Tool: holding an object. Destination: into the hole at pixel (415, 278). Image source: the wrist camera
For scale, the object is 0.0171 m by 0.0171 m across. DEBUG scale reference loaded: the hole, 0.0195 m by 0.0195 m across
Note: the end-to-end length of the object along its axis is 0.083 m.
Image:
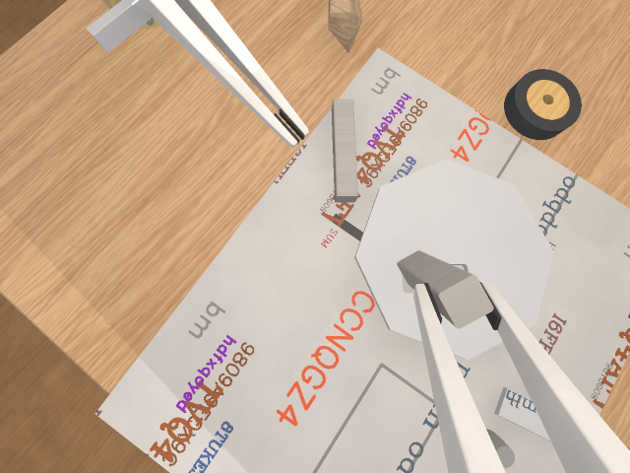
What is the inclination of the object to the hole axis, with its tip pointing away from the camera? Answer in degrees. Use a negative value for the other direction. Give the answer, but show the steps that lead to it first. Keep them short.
Tip at x=414, y=267
50 mm back along its center line: x=439, y=284
If it were straight, that would be at x=446, y=256
The difference has a component of 14.3 px closer to the camera
At about 1.94 px/mm, that's 14.3 / 1.94 = 7.4 mm
Its back end leans asin(7.4 / 50) = 9° that way, so its tip points farther from the camera
Answer: +9
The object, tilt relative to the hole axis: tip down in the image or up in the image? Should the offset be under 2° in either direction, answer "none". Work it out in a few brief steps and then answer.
Tip at x=414, y=267
50 mm back along its center line: x=439, y=284
If it were straight, that would be at x=446, y=256
The difference has a component of 25.3 px down in the image
At about 2.06 px/mm, that's 25.3 / 2.06 = 12.3 mm
Its back end leans asin(12.3 / 50) = 14° that way, so its tip points up in the image
Answer: Up
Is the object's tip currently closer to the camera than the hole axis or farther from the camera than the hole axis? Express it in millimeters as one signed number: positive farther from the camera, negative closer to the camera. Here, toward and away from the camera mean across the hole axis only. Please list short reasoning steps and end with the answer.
Tip at x=414, y=267, hole at x=415, y=278
Gap along the axis ≈ 28.2 mm
Pushed straight in, it lands at x=401, y=272
Its miss has a component of 11.0 px closer to the camera
Scale that way ≈ 1.38 px/mm
Offset = 11.0 / 1.38 = 8.0 mm
Answer: -8.0
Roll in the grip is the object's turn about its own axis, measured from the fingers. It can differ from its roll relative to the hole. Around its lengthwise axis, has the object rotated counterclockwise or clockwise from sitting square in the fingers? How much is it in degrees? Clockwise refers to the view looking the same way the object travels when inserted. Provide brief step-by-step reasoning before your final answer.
Across its tip, its midline runs from x=402, y=274 to x=426, y=261
Square in the fingers, that would run from x=400, y=268 to x=428, y=267
So it's rolled about 28° counterclockwise
Answer: Counterclockwise, 28°
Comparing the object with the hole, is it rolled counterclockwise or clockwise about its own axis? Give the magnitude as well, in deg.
Counterclockwise, 28°
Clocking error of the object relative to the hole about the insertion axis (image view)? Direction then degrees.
CCW 28 deg
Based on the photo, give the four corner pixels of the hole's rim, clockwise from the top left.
x=401, y=265, x=428, y=264, x=430, y=292, x=403, y=293
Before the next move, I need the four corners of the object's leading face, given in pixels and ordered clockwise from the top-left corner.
x=395, y=262, x=419, y=249, x=432, y=272, x=409, y=286
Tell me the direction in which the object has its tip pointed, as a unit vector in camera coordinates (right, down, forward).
[0.02, -0.08, 1.00]
